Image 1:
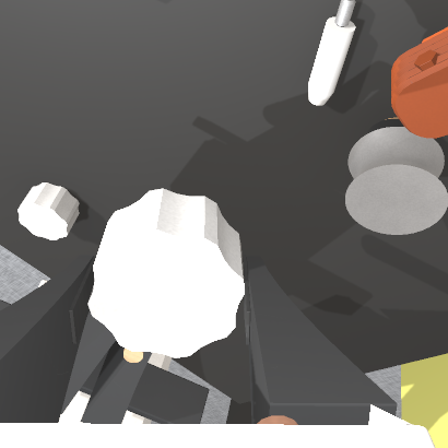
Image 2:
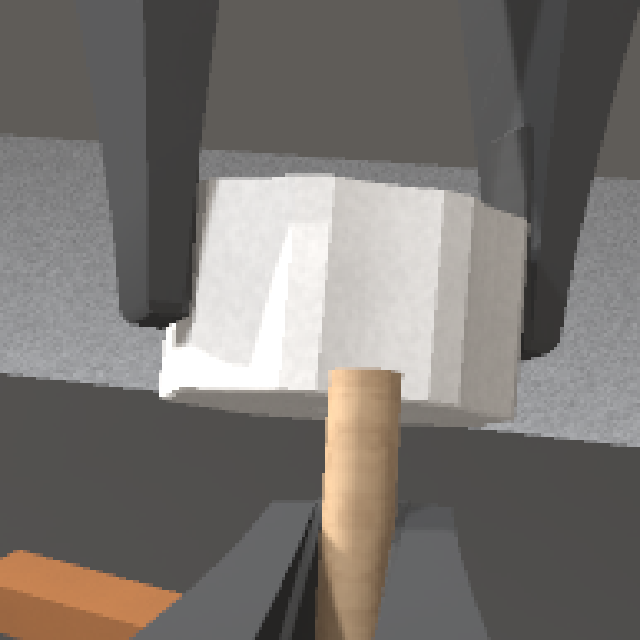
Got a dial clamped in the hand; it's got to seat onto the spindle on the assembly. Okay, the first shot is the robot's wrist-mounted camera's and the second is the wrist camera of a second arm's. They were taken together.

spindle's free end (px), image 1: (133,355)
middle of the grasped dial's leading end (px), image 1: (171,249)
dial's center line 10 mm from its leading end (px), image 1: (169,274)
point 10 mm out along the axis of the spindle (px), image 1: (127,383)
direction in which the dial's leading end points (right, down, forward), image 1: [-0.02, -0.43, 0.90]
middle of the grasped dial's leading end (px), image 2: (337,410)
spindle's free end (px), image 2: (366,372)
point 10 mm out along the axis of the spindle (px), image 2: (373,235)
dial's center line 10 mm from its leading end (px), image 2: (346,300)
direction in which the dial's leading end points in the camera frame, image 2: [-0.06, 0.98, -0.19]
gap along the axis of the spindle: 0.9 mm
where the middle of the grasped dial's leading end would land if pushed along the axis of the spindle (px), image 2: (336,420)
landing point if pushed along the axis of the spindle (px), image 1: (172,248)
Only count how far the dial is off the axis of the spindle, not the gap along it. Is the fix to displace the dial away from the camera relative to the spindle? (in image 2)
No
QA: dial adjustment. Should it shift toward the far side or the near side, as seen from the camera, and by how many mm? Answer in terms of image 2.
Near side, 32.9 mm
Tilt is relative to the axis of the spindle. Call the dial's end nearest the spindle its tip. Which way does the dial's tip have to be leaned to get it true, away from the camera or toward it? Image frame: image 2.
Toward
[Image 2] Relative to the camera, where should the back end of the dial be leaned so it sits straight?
Away from the camera
